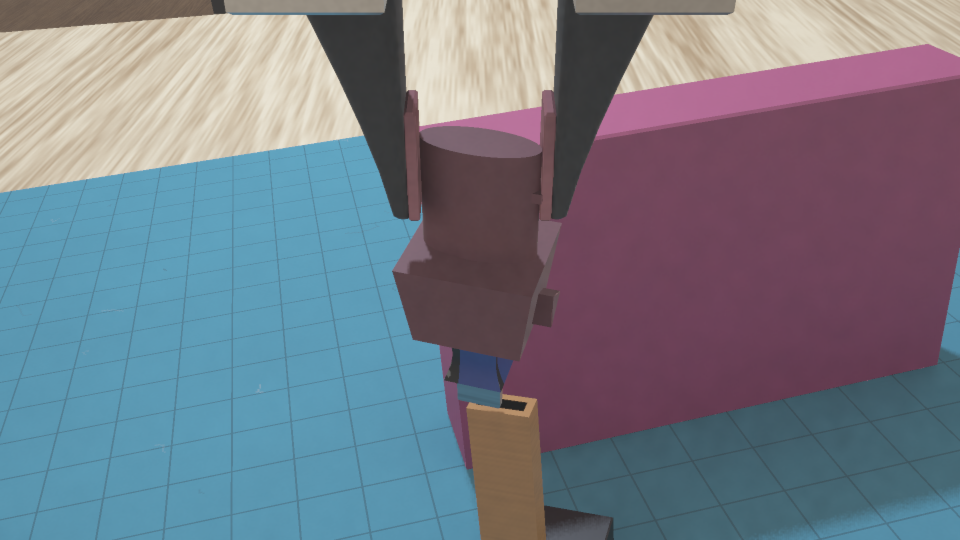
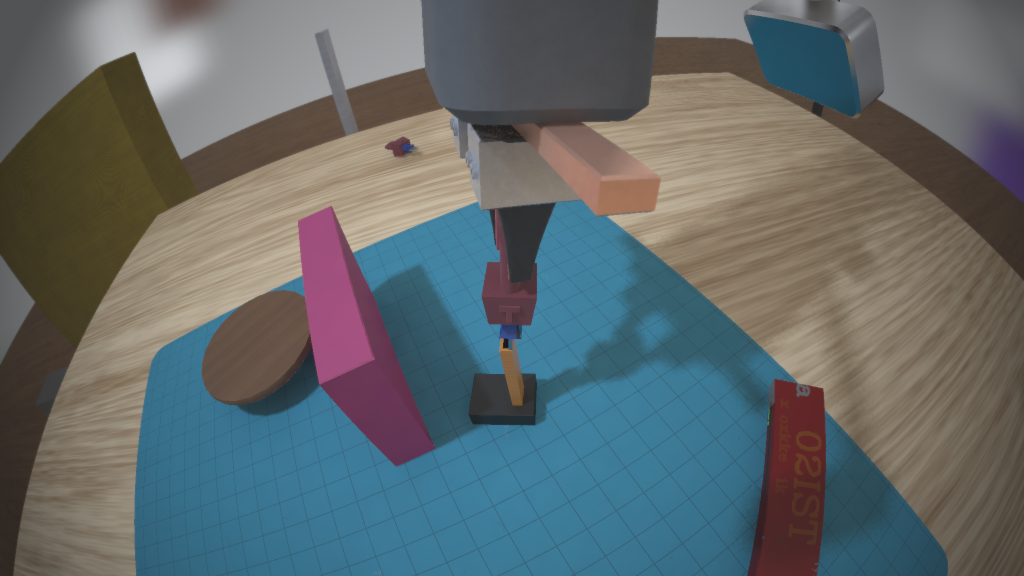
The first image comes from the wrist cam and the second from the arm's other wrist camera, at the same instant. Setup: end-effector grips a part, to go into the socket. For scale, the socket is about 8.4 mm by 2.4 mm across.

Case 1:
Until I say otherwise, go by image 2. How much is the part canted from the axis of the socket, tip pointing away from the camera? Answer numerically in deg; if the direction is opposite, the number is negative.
-5
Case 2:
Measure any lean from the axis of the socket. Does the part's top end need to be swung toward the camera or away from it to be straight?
The top end needs to be swung toward the camera.
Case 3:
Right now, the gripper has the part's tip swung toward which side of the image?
Left
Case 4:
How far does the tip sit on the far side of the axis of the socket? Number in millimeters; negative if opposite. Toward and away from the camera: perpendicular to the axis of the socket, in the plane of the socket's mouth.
-3
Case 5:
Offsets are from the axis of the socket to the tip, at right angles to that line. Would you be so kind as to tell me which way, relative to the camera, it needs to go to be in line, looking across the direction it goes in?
Away from the camera
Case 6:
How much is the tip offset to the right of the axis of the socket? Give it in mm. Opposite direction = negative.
2
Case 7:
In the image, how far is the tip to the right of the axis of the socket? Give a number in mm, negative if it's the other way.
2
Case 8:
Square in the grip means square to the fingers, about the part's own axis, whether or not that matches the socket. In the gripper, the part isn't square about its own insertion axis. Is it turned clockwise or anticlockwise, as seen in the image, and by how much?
clockwise, 17°
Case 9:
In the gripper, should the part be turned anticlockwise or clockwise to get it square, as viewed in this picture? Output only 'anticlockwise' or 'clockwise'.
anticlockwise
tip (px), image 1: [479, 401]
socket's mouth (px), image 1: [501, 403]
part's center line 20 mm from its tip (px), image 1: [479, 310]
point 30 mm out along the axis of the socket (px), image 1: [488, 247]
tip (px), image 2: [510, 343]
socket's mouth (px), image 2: [506, 340]
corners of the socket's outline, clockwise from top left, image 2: [504, 332], [510, 332], [508, 348], [502, 348]
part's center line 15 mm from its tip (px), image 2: [510, 316]
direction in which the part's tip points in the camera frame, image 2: [0.00, 0.79, 0.62]
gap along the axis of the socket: 2 mm
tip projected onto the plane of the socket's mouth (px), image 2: [511, 346]
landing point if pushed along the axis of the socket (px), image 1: [480, 409]
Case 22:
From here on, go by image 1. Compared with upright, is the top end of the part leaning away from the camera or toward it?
toward
